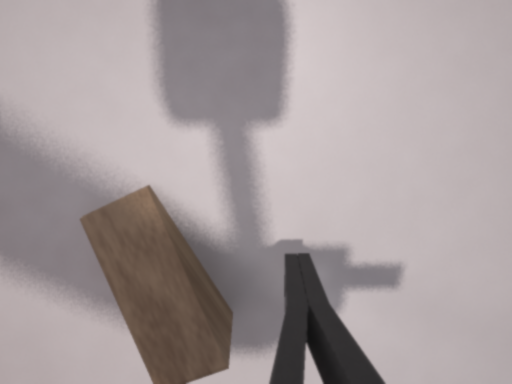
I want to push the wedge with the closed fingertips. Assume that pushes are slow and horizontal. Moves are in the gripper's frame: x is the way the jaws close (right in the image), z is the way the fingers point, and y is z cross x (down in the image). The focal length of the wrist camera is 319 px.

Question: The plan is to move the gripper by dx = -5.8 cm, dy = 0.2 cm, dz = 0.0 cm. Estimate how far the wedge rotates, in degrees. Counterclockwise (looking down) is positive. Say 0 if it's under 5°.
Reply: 27

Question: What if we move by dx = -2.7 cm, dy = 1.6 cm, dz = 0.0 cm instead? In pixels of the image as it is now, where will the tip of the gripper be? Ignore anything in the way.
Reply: [234, 302]

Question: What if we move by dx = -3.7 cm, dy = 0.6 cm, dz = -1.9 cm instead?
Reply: [205, 318]
